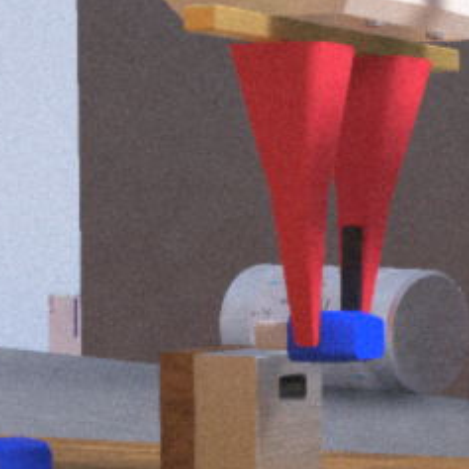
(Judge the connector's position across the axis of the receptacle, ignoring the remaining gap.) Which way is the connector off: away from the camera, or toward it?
toward
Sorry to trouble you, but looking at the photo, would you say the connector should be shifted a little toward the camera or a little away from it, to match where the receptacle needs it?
away
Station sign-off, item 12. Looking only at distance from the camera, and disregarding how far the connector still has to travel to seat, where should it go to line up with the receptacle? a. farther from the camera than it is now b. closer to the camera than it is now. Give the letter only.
a
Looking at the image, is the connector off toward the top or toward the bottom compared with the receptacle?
It's off toward the top of the image.
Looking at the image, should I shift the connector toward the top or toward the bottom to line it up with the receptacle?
Shift it toward the bottom of the image.
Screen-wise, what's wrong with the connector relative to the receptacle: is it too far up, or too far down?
It's too far up on the screen.
